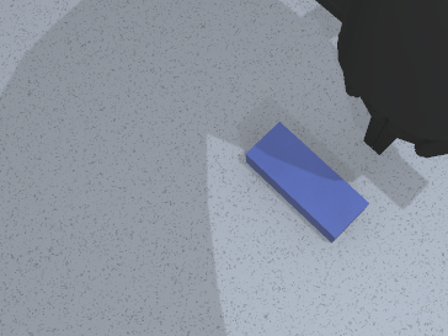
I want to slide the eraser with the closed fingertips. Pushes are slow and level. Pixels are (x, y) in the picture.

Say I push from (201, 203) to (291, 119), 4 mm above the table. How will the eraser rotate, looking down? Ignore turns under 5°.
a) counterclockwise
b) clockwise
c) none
b
